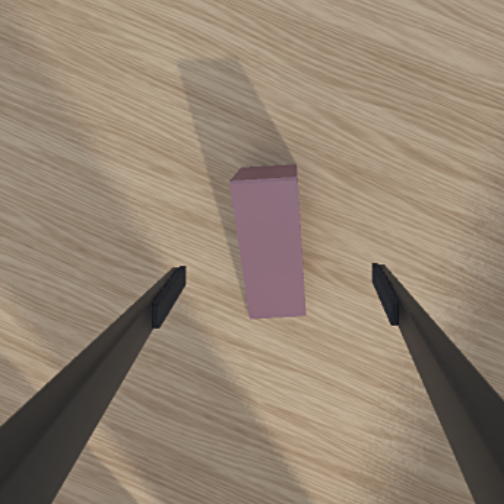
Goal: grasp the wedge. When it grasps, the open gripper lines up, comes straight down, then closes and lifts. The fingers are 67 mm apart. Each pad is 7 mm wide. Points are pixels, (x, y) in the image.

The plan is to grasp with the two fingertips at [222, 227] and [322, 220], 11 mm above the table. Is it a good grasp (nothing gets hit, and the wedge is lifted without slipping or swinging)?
Yes
